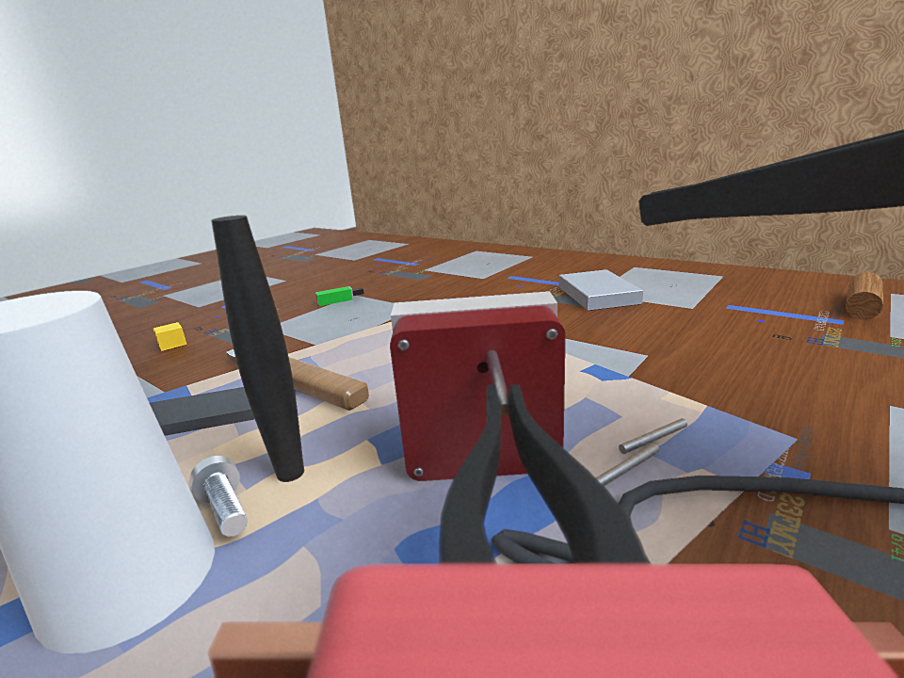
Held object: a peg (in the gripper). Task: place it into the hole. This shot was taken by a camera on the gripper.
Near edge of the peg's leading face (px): (490, 350)
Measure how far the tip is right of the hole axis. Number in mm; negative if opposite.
4.2
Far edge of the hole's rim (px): (484, 373)
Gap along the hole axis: 0.2 mm
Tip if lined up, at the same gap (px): (483, 367)
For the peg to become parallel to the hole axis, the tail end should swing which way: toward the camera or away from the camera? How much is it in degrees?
Toward, 1.5°
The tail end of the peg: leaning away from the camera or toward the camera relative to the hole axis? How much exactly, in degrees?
Away, 1.5°
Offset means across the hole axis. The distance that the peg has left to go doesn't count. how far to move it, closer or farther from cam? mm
farther, 4.6 mm
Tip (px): (491, 355)
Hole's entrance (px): (483, 367)
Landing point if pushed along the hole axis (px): (491, 355)
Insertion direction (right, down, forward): [-0.02, -0.38, 0.92]
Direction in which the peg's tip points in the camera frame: [-0.03, -0.40, 0.91]
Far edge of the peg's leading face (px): (492, 360)
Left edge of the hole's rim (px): (477, 368)
